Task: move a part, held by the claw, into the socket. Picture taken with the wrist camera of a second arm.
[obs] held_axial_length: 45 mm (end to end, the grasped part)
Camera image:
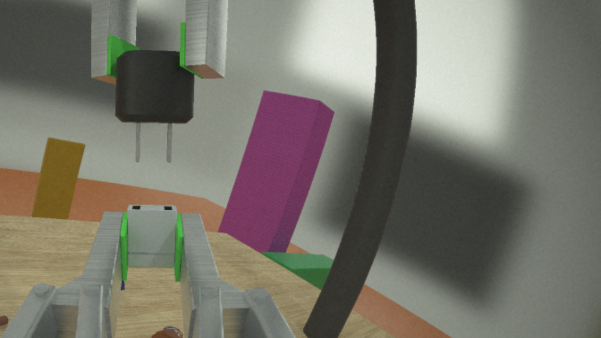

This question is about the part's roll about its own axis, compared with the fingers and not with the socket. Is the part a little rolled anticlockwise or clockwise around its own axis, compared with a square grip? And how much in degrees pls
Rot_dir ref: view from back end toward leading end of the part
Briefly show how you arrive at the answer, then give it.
Across its leading end, its midline runs from (135, 161) to (170, 162)
Square in the fingers, that would run from (138, 161) to (168, 162)
So it's rolled about 29° anticlockwise
Answer: 29 deg anticlockwise
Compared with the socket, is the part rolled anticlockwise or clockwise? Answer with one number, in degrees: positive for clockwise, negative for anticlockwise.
-1
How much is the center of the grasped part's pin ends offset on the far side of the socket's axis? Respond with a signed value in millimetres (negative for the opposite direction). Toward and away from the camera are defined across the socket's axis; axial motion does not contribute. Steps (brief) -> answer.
Leading end at (153, 161), socket at (152, 207)
Gap along the axis ≈ 18.0 mm
Pushed straight in, it lands at (152, 205)
Its miss has a component of 2.7 px further from the camera
Scale that way ≈ 0.48 px/mm
Offset = 2.7 / 0.48 = 5.6 mm
Answer: 5.6
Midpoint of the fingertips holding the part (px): (156, 75)
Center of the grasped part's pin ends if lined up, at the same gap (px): (153, 162)
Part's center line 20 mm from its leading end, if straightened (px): (154, 113)
